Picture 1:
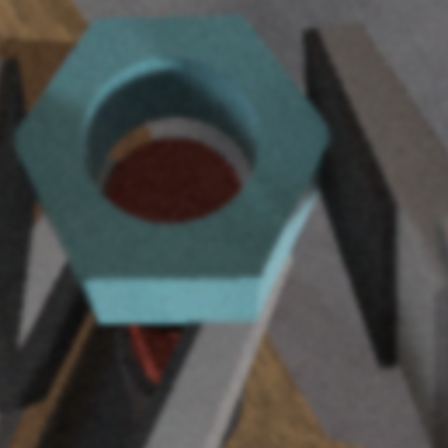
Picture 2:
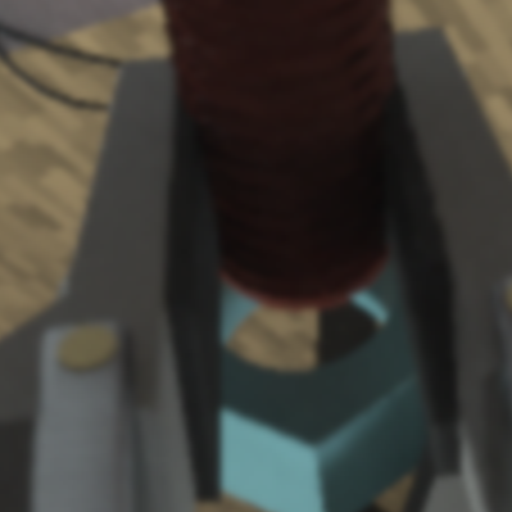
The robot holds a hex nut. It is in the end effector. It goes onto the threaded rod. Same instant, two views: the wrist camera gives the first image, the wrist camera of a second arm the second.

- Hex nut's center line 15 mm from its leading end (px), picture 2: (306, 347)
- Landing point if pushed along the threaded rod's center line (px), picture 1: (176, 210)
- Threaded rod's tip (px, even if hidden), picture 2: (302, 230)
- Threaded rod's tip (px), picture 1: (174, 200)
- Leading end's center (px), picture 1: (175, 191)
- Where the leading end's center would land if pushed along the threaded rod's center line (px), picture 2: (293, 241)
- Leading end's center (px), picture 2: (297, 279)
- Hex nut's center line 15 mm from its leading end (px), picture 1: (171, 152)
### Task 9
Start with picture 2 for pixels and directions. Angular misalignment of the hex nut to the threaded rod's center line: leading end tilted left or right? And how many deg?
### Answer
0°
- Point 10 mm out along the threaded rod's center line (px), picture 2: (307, 278)
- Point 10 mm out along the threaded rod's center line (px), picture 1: (172, 175)
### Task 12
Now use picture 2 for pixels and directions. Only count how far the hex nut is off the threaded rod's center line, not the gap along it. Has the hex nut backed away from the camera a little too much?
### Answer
No
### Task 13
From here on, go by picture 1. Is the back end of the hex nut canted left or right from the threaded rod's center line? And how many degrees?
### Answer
1° left
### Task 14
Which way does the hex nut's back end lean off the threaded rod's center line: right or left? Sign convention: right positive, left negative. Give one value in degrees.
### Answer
-1
